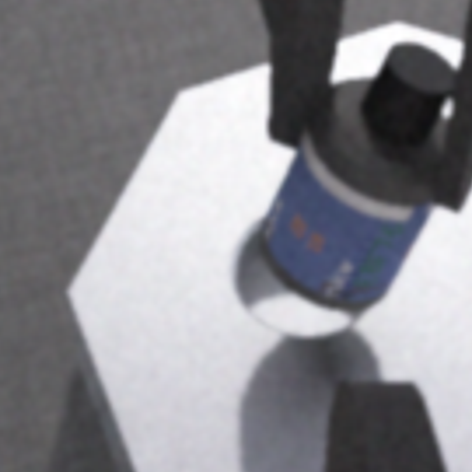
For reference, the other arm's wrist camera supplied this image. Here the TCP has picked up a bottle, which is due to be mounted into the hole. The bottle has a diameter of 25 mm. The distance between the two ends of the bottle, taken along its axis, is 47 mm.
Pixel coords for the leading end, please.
(322, 262)
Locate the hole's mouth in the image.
(305, 268)
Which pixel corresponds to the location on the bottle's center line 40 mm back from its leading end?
(406, 96)
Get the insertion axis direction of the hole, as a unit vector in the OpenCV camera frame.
[-0.01, 0.74, 0.67]
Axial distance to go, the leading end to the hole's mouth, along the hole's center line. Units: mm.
13.7 mm
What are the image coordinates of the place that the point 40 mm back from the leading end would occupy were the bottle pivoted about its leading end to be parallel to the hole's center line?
(334, 117)
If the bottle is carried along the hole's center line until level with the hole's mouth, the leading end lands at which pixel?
(318, 304)
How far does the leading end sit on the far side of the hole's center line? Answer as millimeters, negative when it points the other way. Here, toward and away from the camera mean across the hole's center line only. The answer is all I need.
-7.3
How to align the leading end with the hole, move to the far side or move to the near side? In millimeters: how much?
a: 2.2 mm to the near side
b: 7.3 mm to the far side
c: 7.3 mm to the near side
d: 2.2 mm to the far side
b
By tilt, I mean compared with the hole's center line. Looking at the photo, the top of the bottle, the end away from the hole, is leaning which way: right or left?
right
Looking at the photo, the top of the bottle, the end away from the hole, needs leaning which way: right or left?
left
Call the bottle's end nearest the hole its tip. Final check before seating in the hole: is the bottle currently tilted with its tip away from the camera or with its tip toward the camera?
It is tilted with its tip 11° toward the camera.
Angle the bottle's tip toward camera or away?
away
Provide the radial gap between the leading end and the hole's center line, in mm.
7.8 mm
